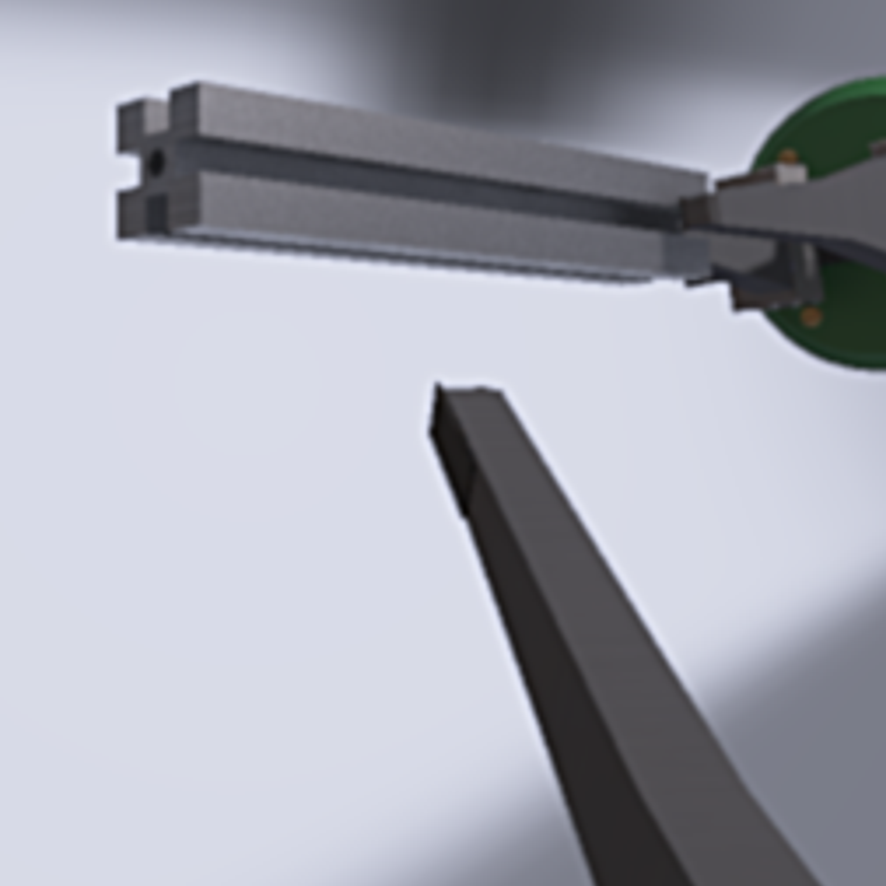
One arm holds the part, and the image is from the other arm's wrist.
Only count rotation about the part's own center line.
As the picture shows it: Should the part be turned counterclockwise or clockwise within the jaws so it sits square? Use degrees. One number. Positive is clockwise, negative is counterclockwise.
-5
